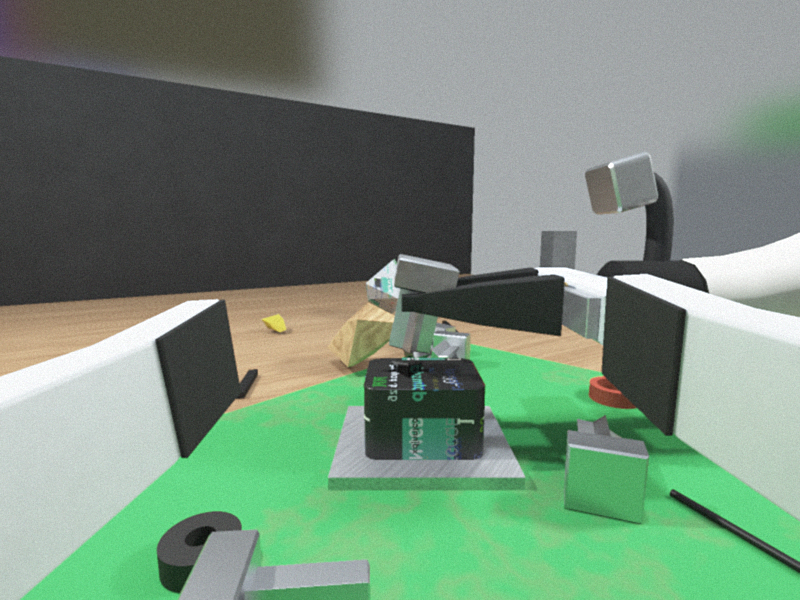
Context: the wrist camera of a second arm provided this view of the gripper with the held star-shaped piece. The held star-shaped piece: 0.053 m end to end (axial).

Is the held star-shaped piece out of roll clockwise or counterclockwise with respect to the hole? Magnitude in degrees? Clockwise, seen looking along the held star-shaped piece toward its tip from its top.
counterclockwise, 1 deg
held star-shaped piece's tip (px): (408, 348)
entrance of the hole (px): (408, 368)
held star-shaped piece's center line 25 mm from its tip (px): (417, 308)
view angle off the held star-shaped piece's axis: 75 deg
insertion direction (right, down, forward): [0.00, 0.99, 0.16]
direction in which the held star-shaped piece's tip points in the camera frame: [-0.20, 0.97, 0.16]
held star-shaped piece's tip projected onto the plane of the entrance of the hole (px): (408, 370)
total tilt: 12 deg
